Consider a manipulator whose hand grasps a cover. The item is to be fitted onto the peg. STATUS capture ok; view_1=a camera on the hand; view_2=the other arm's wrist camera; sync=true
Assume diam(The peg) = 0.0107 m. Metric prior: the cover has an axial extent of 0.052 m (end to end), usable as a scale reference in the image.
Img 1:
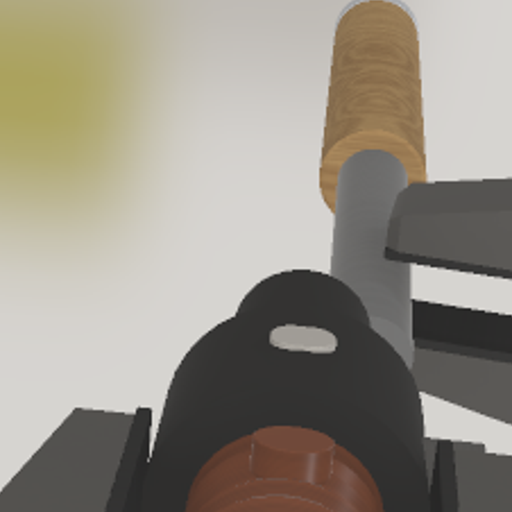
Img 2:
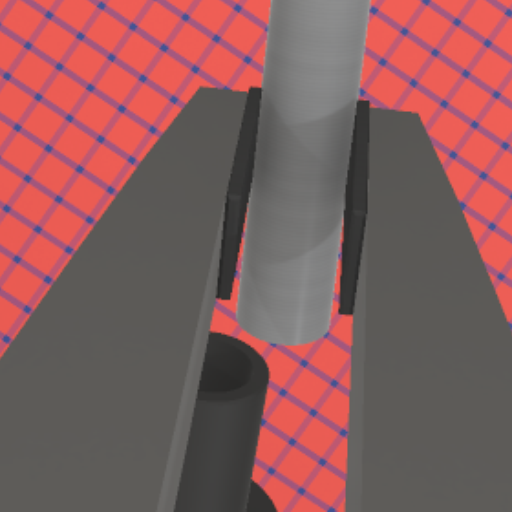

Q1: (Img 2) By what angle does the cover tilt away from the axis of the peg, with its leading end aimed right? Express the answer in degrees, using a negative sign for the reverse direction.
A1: +3.0
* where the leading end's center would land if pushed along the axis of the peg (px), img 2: x=217, y=273
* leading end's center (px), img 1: x=302, y=332
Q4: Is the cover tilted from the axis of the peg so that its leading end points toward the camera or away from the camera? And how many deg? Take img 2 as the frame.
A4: 0.3° away
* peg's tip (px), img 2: x=282, y=318
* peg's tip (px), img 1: x=368, y=356
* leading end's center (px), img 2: x=207, y=364
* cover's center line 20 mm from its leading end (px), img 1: x=294, y=416
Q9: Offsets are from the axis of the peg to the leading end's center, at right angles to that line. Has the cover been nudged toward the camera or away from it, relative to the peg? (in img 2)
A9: Away from it
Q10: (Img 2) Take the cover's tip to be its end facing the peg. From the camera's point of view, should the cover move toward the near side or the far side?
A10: Toward the near side.
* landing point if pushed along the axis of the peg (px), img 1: x=307, y=285
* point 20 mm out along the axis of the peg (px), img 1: x=366, y=444
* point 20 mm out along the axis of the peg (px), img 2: x=264, y=475
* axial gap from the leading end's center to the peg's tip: 12.0 mm
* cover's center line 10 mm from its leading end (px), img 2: x=195, y=437
